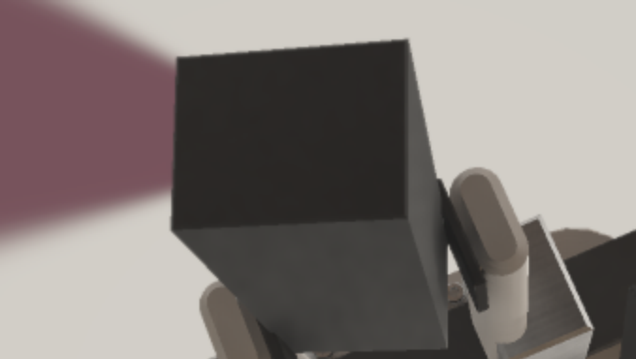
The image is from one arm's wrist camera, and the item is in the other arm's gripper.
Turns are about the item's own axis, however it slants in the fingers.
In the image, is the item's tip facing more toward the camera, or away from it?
toward
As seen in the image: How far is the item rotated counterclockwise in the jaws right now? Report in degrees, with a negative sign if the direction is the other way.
-22
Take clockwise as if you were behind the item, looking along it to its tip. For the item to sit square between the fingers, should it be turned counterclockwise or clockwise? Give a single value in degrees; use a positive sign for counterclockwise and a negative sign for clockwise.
-22
